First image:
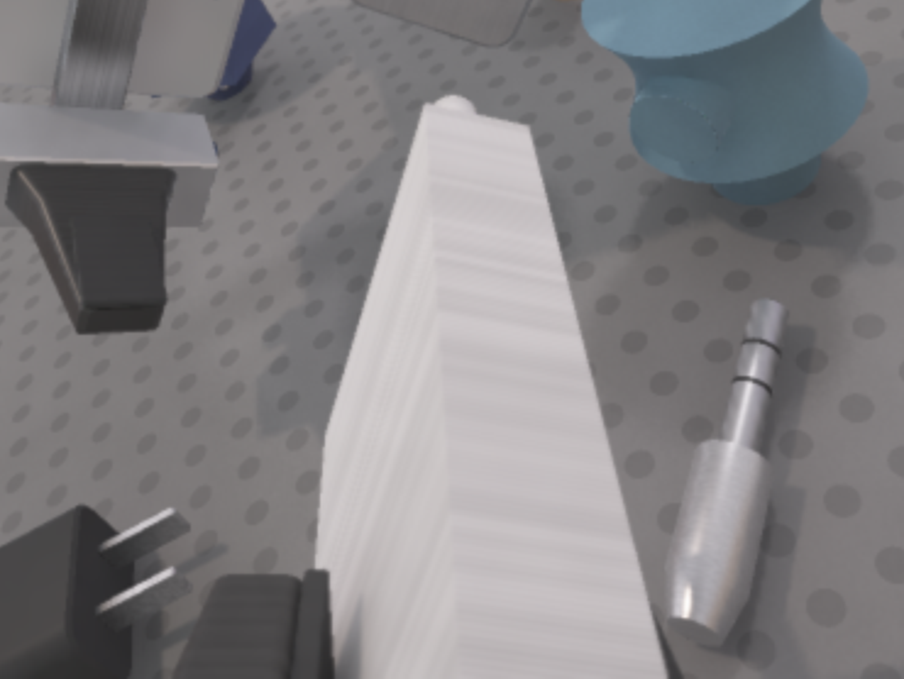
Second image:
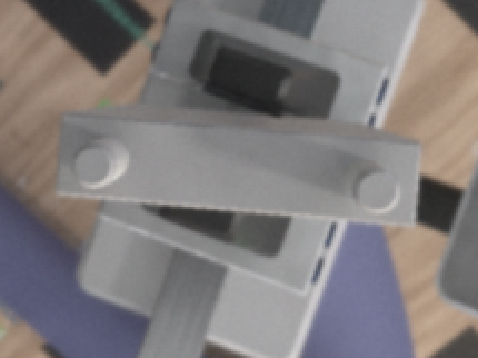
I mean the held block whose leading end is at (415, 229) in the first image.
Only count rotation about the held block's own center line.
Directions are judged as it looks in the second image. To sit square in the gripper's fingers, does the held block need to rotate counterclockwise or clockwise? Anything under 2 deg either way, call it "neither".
clockwise
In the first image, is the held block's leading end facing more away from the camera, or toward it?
away
